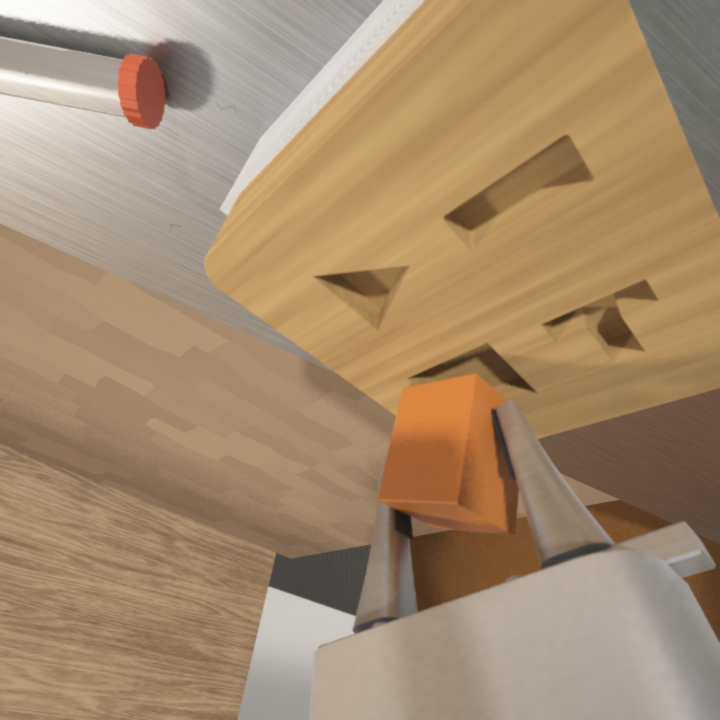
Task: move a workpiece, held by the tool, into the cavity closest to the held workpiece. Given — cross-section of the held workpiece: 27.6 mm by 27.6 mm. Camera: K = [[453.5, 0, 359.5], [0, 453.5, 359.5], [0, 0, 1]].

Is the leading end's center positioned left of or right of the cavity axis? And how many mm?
left, 2.9 mm

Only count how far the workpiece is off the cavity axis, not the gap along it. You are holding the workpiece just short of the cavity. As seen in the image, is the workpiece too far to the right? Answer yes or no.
No

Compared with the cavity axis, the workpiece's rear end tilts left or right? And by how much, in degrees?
left, 9°

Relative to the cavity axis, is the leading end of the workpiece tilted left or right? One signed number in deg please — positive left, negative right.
-9

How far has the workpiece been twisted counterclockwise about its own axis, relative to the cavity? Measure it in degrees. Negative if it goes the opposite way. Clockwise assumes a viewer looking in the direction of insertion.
0

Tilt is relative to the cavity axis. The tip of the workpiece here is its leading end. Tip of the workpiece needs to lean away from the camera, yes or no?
Yes

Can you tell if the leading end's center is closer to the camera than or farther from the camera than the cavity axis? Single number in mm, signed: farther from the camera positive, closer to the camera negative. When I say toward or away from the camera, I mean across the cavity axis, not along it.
2.8
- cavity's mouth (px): x=471, y=385
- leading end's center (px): x=462, y=400
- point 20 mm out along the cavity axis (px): x=473, y=441
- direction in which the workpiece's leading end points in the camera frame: [0.24, -0.85, 0.46]
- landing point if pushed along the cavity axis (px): x=462, y=391
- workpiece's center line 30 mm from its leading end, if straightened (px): x=465, y=489
